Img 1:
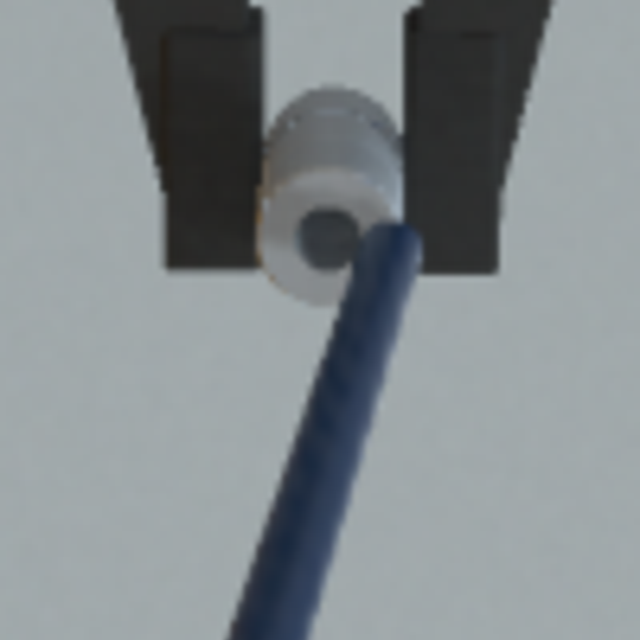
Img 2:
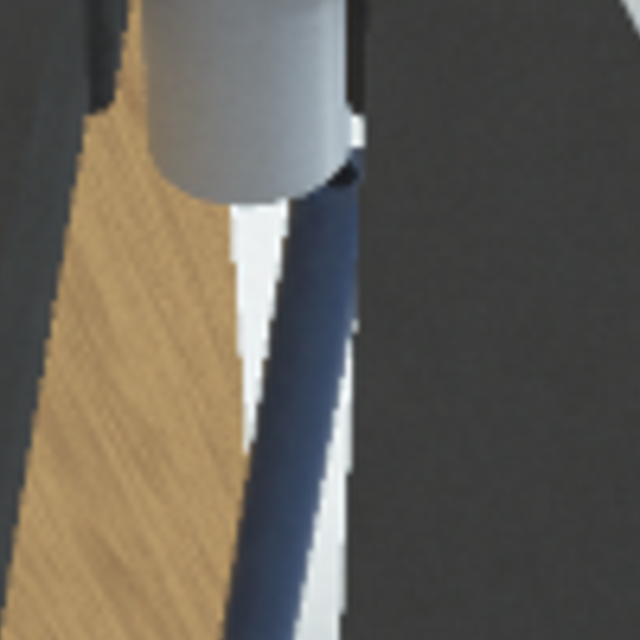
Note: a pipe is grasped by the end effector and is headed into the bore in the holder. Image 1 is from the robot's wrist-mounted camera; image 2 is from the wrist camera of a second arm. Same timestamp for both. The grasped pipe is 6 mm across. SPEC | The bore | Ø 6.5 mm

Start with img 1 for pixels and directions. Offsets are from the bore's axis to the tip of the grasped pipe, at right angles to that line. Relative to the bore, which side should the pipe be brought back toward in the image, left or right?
Left

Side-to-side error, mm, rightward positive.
6.0 mm

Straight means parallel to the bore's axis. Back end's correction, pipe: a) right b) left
a

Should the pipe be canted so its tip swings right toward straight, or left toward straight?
Left

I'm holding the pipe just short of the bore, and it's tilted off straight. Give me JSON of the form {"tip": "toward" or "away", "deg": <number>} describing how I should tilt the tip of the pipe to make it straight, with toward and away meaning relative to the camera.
{"tip": "away", "deg": 5}

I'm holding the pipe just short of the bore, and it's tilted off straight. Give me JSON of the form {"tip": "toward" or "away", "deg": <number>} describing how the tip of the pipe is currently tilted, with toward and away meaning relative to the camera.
{"tip": "toward", "deg": 5}

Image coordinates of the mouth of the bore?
(328, 239)

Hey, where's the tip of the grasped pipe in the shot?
(391, 249)

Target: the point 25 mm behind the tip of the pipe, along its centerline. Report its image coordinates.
(356, 362)

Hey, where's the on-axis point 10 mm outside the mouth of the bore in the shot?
(326, 274)

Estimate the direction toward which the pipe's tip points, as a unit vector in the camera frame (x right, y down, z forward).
[0.13, -0.50, 0.86]

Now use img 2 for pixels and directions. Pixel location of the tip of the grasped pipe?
(337, 173)

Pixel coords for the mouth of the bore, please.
(249, 139)

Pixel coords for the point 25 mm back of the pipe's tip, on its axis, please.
(297, 406)

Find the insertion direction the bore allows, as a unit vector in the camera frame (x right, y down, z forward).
[0.01, -0.85, -0.52]

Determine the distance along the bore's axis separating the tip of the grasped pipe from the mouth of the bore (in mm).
2.9

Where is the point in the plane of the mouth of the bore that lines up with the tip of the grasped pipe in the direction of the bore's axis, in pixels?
(337, 141)

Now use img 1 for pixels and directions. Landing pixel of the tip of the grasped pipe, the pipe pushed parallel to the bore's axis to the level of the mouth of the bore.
(391, 239)

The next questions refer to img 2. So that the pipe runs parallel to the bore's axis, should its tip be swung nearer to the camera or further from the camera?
further
